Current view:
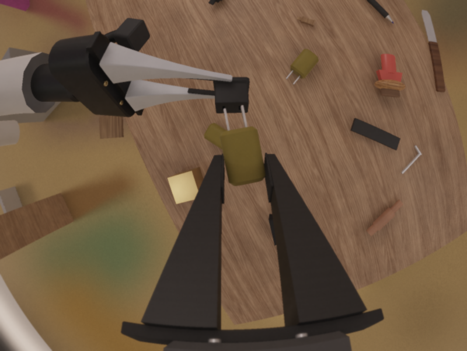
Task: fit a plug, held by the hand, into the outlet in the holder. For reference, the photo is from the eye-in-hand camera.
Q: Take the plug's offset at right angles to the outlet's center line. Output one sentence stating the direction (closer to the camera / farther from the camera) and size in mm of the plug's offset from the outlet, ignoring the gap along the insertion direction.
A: The plug is 12 mm closer to the camera.

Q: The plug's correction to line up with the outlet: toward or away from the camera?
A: Away

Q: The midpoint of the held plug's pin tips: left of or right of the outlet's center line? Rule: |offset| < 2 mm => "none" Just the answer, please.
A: none

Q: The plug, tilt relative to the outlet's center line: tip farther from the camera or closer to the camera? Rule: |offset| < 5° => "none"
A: Closer

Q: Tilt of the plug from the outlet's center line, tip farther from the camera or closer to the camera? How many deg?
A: Closer, 19.9°

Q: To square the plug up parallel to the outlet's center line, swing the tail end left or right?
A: Left

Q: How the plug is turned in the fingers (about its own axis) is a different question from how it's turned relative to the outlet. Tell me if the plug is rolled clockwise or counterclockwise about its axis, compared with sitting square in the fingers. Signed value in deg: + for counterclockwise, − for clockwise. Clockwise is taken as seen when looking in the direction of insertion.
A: -1.7

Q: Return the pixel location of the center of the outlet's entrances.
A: [231, 108]

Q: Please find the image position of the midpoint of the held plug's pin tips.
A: [233, 107]

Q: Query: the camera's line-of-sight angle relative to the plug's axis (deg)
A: 81.2°

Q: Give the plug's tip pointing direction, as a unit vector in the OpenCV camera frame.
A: [-0.19, -0.97, -0.12]

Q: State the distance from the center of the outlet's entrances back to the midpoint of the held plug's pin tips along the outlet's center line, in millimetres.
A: 6 mm

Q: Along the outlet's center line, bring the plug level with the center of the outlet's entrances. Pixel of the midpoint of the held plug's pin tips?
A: [233, 100]

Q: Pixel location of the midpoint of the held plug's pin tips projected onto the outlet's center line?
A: [232, 115]
